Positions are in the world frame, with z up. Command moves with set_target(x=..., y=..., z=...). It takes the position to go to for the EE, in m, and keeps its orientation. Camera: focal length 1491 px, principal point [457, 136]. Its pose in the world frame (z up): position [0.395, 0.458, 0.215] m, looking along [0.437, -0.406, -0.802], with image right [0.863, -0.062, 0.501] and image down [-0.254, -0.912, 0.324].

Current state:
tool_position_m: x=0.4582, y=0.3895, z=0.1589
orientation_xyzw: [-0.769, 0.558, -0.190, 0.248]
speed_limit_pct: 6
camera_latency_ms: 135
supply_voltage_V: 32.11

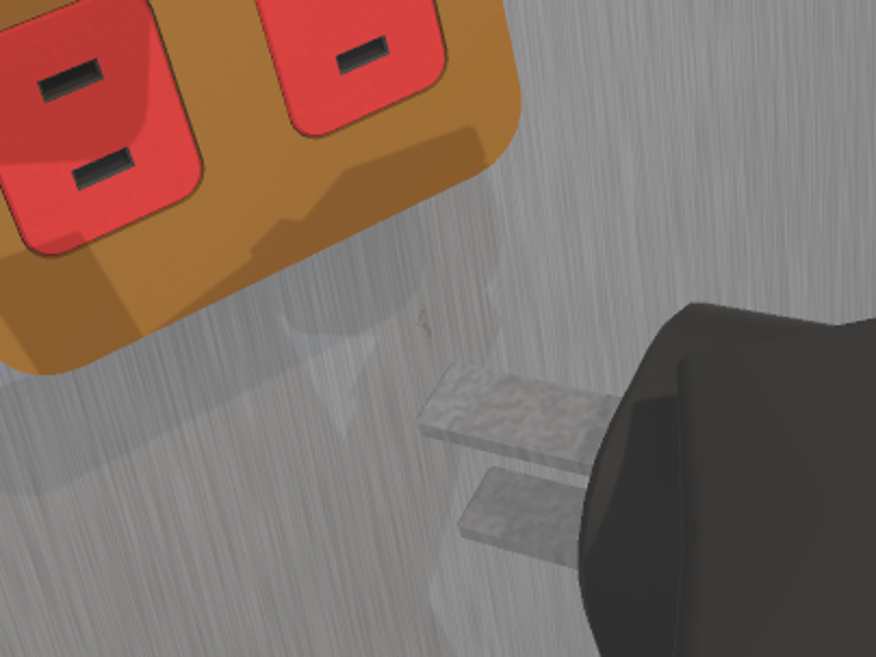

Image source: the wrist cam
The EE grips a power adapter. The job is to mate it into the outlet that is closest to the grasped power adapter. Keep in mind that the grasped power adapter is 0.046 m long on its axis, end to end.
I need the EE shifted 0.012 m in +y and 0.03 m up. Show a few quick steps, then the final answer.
Now at x=0.4582, y=0.3895, z=0.1589
Move by x=0.0000, y=0.0120, z=0.0300
x: 0.4582 + 0.0000 = 0.4582
y: 0.3895 + 0.0120 = 0.4015
z: 0.1589 + 0.0300 = 0.1889
So: set_target(x=0.4582, y=0.4015, z=0.1889)
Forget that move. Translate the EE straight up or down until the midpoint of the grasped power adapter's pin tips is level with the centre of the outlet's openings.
set_target(x=0.4582, y=0.3895, z=0.0736)
